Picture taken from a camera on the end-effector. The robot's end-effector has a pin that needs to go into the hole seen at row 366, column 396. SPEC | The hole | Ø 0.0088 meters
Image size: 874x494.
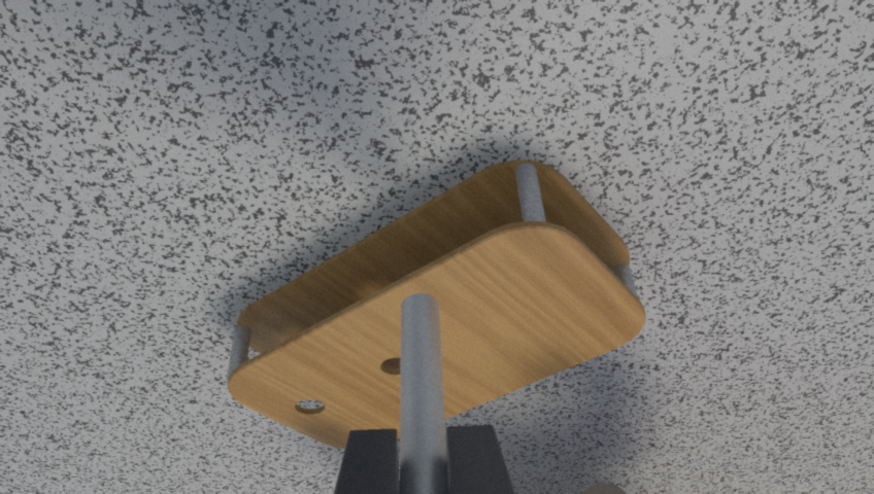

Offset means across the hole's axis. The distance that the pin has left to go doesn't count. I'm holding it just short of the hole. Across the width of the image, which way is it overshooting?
To the right.
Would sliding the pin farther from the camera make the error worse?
No
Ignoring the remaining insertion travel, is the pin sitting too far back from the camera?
No.
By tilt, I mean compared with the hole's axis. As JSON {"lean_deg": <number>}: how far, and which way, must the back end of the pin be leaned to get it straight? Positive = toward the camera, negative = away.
{"lean_deg": -10}
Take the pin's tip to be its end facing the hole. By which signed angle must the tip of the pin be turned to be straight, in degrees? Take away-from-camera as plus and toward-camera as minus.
-10°
